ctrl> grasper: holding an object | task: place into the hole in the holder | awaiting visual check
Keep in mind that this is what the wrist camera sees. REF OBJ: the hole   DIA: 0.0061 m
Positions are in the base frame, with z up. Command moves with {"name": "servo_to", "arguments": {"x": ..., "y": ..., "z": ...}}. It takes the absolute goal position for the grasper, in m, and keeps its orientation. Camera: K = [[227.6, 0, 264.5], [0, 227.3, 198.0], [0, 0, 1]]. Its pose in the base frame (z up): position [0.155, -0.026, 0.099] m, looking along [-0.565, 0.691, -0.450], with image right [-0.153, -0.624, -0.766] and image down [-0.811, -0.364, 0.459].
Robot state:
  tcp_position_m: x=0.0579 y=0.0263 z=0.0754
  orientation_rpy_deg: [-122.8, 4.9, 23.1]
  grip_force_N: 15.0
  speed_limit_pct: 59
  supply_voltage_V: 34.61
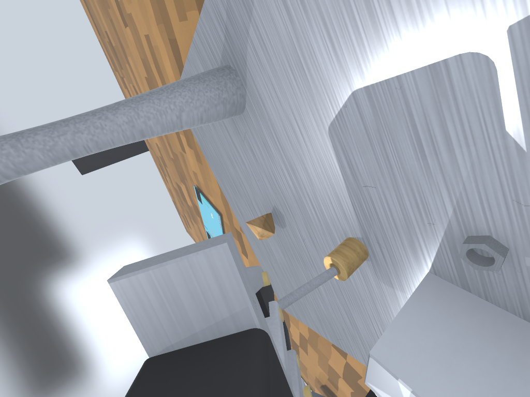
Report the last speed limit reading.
59%
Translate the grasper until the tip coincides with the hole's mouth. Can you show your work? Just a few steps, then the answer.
Now at x=0.0579 y=0.0263 z=0.0754
Move by x=-0.0004 y=0.0008 z=-0.0004
x: 0.0579 - 0.0004 = 0.0575
y: 0.0263 + 0.0008 = 0.0271
z: 0.0754 - 0.0004 = 0.0750
So: {"name": "servo_to", "arguments": {"x": 0.0575, "y": 0.0271, "z": 0.0750}}
